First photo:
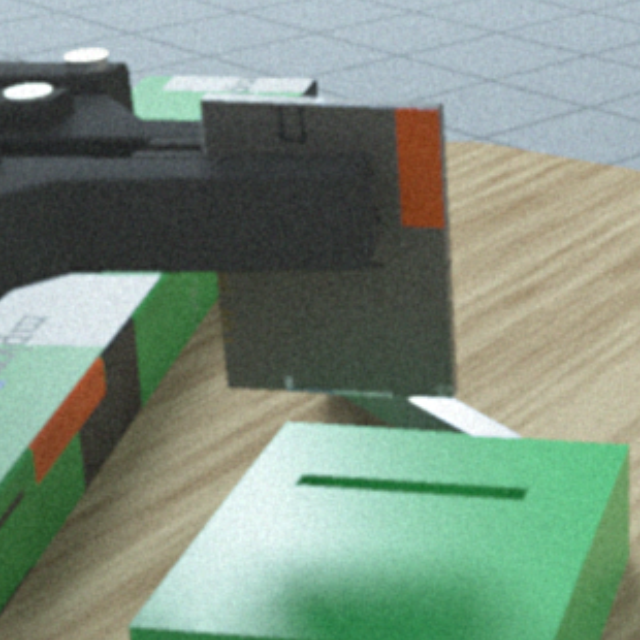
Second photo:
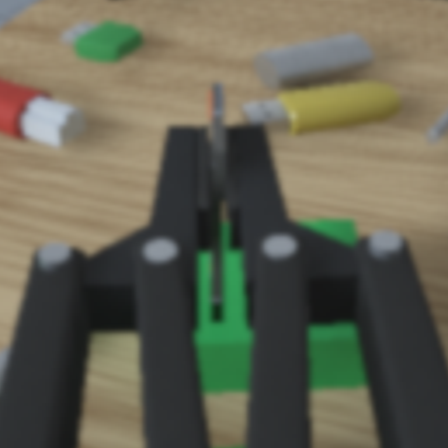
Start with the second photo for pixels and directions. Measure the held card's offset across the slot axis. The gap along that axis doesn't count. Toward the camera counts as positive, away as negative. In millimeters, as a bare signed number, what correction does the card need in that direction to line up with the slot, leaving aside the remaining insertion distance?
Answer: -6.9
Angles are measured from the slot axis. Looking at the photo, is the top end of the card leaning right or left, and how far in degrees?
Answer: Right, 3°
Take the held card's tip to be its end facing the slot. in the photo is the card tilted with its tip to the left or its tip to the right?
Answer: left
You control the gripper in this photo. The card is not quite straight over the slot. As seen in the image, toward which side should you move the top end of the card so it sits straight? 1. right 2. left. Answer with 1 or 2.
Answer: 2
